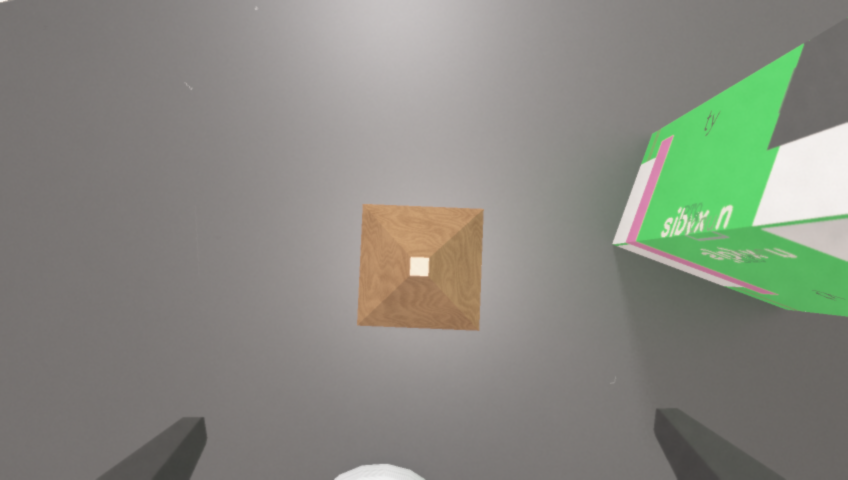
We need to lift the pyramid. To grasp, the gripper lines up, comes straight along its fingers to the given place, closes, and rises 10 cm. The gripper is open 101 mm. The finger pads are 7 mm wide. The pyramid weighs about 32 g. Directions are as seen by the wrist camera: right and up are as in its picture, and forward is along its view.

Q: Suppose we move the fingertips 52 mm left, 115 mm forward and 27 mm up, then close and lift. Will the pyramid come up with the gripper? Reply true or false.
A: false

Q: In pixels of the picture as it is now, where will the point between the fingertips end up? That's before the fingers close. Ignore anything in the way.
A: [305, 272]
